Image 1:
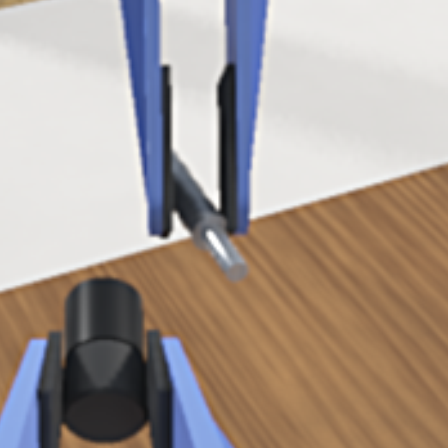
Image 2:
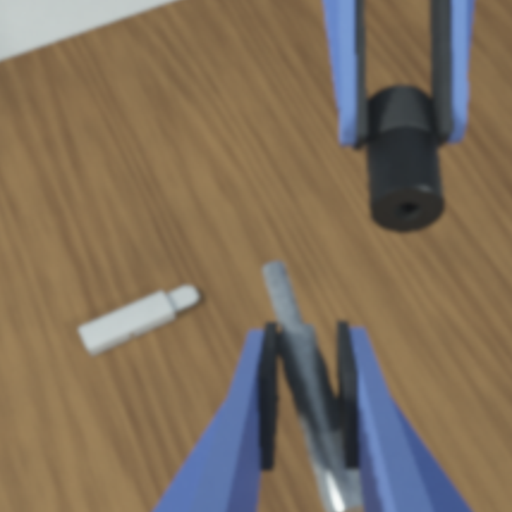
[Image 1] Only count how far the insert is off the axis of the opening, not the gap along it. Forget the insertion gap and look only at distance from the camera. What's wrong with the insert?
Too far from the camera.
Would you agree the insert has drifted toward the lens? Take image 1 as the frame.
No
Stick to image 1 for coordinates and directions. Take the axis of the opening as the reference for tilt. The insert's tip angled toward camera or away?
toward
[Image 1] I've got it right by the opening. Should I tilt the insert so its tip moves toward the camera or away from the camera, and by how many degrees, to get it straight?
Tip away from the camera, 6°
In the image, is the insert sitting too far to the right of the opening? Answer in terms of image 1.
Yes
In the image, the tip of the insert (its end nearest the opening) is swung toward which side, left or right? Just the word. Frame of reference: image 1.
right
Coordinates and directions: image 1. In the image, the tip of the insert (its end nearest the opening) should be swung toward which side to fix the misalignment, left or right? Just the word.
left
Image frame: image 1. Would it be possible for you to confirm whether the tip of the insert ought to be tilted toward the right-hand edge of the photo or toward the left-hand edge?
It ought to be tilted toward the left-hand edge.
